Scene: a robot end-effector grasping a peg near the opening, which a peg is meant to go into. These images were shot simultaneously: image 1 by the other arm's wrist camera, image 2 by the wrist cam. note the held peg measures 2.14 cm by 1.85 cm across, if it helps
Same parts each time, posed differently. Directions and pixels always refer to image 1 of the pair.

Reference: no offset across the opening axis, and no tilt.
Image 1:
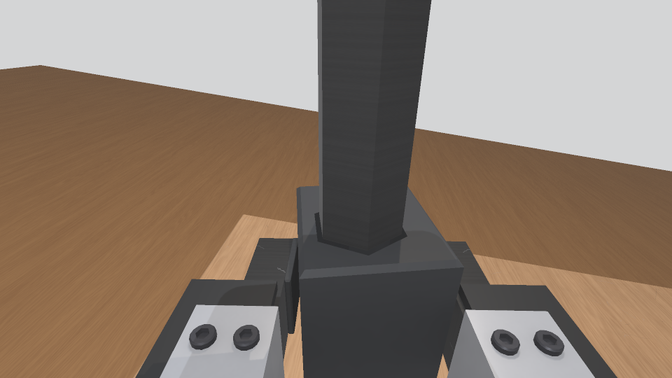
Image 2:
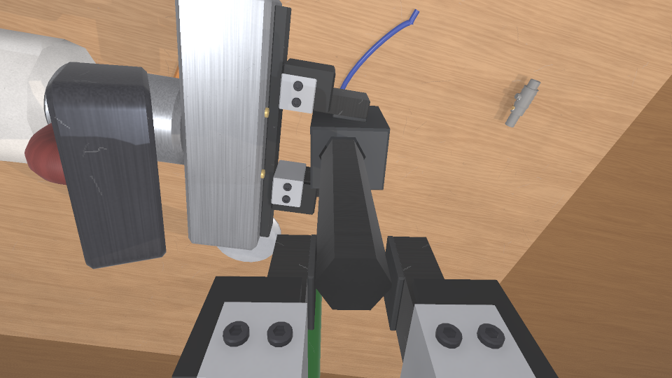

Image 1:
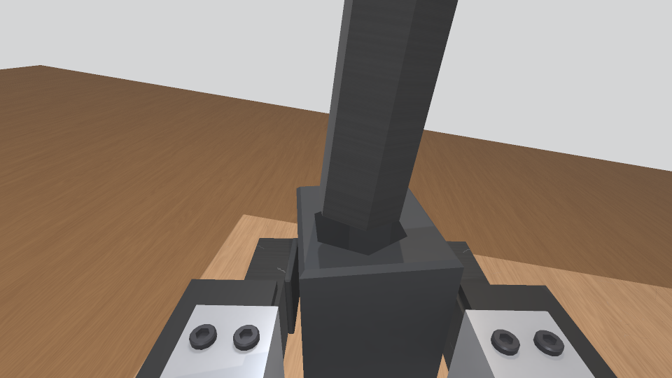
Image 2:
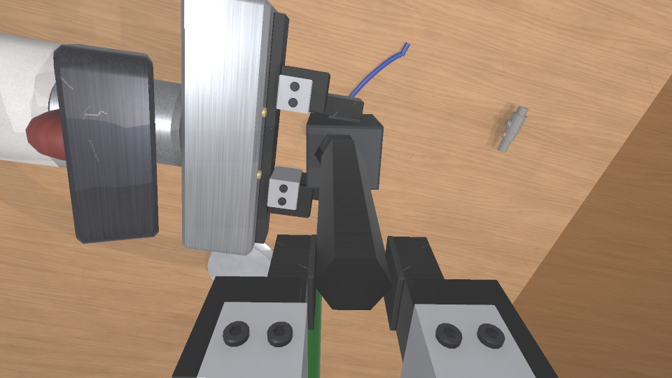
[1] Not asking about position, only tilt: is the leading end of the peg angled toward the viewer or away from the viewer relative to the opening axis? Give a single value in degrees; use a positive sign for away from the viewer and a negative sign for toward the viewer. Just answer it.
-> -1.2
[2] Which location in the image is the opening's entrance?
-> (358, 224)
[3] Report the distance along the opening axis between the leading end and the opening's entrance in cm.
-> 0.38 cm

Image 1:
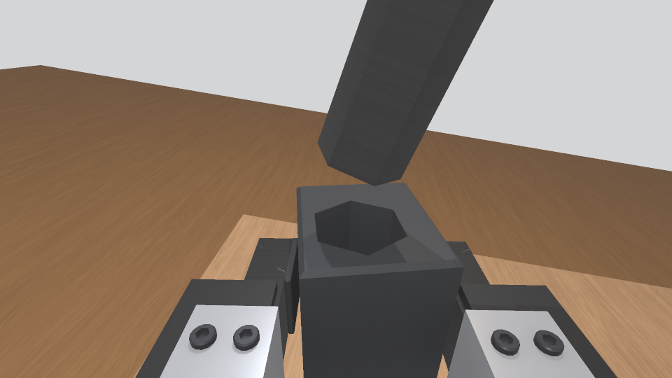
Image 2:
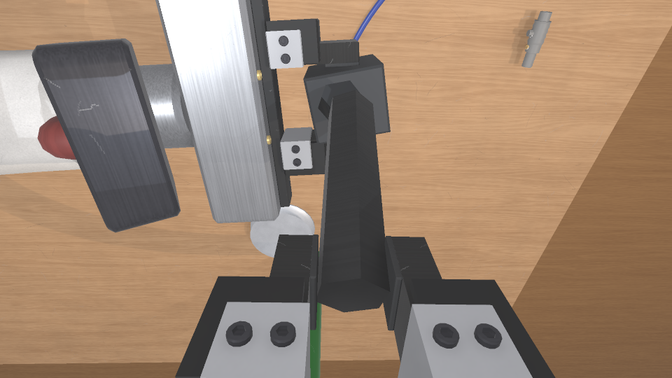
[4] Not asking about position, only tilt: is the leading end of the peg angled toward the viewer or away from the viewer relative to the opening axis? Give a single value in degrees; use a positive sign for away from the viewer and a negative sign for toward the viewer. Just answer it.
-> 1.9
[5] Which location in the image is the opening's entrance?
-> (358, 224)
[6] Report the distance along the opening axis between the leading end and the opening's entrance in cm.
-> 1.53 cm

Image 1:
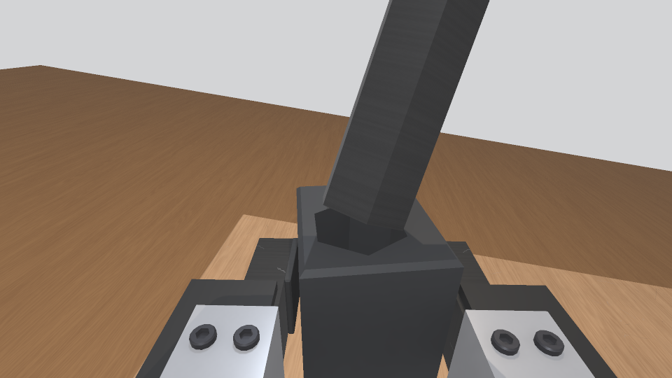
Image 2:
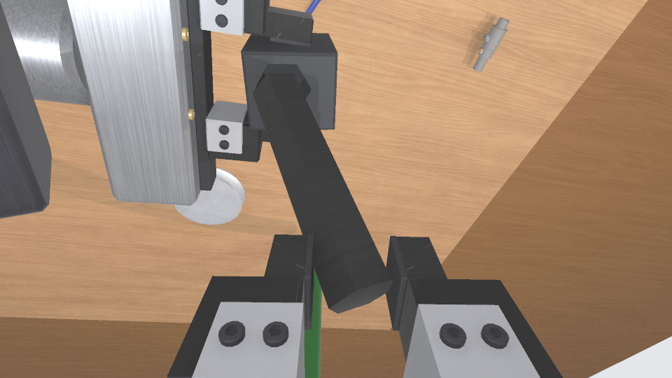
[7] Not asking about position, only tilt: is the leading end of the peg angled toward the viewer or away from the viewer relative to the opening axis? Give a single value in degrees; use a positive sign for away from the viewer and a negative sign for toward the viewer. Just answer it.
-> -20.8
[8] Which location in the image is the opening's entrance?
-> (358, 224)
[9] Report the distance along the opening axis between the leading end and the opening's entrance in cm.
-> 0.46 cm

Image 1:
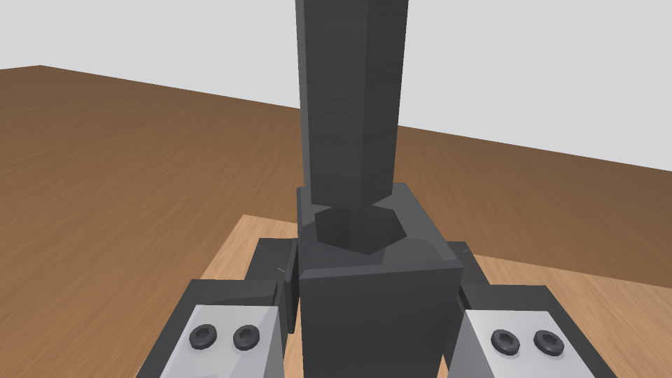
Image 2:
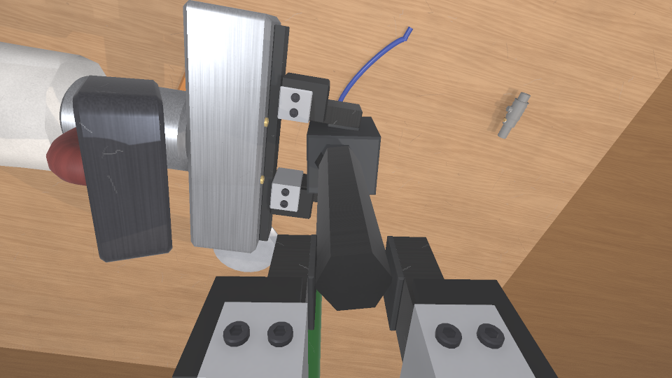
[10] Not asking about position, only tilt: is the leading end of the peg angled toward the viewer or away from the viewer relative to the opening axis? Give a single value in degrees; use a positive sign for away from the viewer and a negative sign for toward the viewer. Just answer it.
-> -0.8
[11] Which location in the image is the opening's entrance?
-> (358, 224)
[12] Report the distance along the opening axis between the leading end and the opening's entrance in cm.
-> 0.94 cm

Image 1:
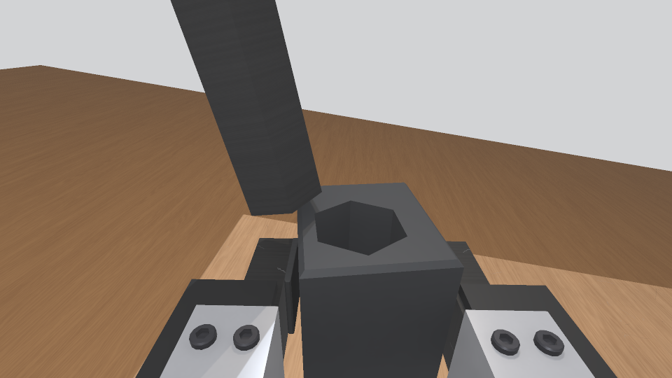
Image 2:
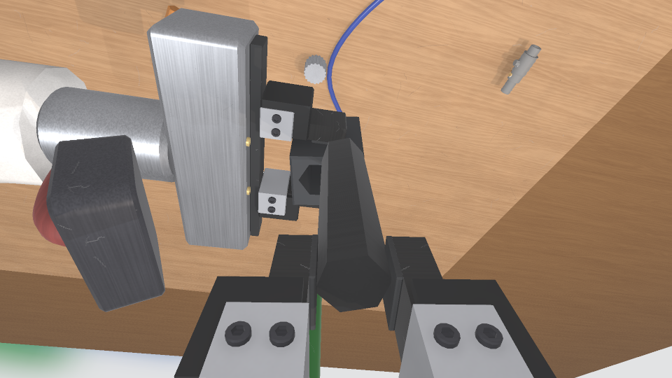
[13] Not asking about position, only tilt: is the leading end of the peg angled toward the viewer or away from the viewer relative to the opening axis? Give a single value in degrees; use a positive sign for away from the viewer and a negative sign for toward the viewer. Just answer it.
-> 0.8
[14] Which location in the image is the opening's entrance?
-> (358, 224)
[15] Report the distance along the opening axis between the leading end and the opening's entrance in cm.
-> 0.31 cm
